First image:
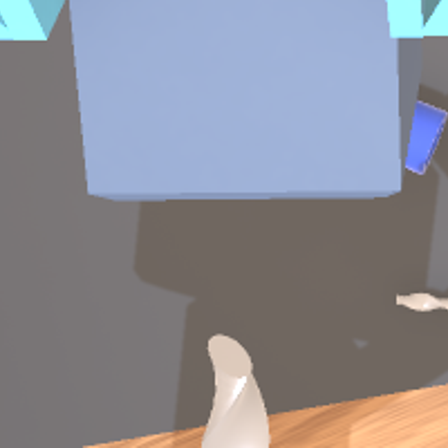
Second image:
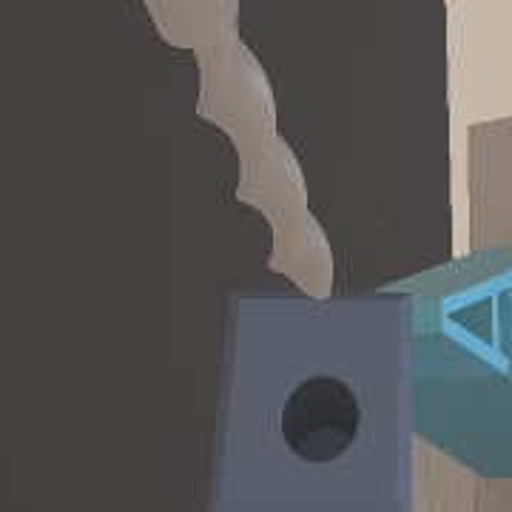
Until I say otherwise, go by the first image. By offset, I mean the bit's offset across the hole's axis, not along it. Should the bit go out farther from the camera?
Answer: No

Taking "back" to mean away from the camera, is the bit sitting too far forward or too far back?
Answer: too far back

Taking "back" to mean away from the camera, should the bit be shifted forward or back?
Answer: forward

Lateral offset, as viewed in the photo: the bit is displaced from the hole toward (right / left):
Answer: Left

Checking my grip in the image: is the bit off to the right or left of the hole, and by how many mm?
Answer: Left, 5 mm

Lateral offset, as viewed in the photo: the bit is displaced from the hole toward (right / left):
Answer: Left

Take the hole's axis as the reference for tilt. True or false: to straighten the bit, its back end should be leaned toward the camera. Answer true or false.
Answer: true

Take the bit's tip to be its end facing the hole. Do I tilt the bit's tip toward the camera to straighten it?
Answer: No.

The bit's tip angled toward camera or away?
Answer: toward
